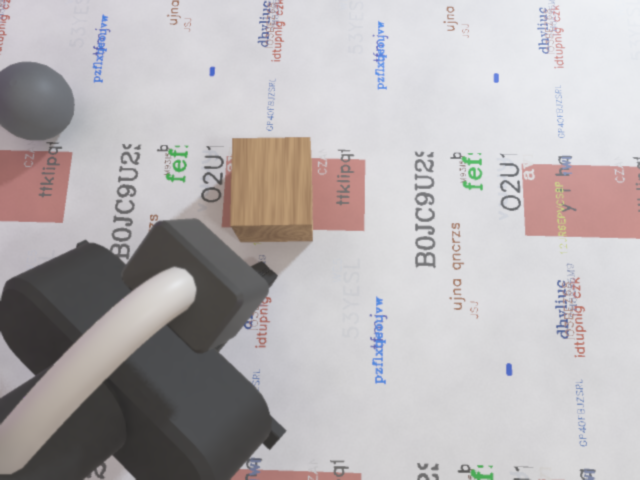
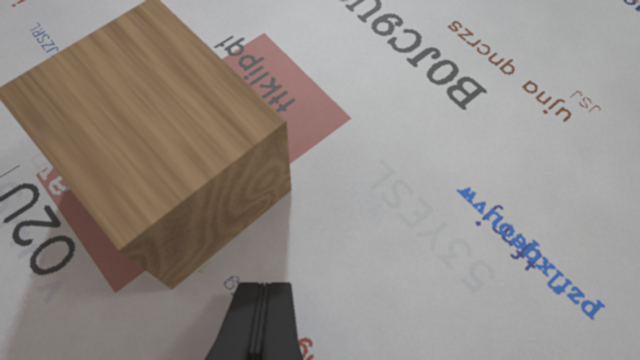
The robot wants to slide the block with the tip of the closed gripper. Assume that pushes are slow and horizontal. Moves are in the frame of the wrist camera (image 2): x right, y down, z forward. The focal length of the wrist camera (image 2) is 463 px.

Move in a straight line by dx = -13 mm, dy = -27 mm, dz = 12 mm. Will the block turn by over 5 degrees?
Yes.

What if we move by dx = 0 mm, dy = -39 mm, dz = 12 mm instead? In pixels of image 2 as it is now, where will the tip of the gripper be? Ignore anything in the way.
(270, 141)
